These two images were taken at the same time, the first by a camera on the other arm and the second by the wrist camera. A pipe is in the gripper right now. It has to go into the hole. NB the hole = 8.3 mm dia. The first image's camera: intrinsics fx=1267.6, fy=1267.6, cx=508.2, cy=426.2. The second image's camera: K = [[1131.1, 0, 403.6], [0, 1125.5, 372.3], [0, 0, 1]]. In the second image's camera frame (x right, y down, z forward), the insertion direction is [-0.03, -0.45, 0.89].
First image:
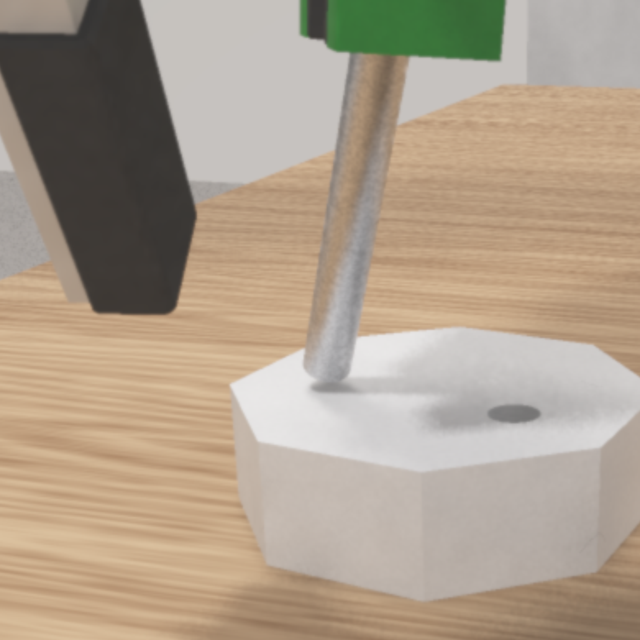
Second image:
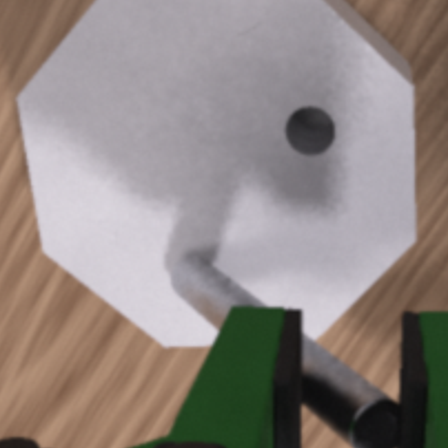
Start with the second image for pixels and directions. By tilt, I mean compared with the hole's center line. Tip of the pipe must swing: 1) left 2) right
2
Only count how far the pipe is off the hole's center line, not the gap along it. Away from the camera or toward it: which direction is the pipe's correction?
Toward the camera.
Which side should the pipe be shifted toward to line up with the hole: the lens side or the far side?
the lens side
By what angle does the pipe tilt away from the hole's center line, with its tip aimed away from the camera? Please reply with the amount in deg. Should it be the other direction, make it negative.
13.6
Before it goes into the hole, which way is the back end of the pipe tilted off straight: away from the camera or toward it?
The back end is tilted 13.6° toward the camera.
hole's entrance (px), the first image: (514,413)
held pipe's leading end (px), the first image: (327,365)
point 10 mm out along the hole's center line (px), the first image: (514,351)
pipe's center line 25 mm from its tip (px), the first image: (348,241)
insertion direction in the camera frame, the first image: [0.00, 0.93, 0.36]
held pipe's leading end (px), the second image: (192,278)
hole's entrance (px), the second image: (310,131)
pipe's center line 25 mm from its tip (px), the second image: (243,319)
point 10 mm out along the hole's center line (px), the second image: (307,147)
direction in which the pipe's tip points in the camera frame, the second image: [-0.46, -0.32, 0.83]
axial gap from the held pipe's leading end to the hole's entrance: 0.0038 m
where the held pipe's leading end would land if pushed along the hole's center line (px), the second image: (195,270)
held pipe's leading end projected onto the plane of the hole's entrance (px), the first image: (328,387)
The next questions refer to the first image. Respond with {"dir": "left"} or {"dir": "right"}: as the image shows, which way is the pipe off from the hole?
{"dir": "left"}
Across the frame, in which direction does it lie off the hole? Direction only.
left
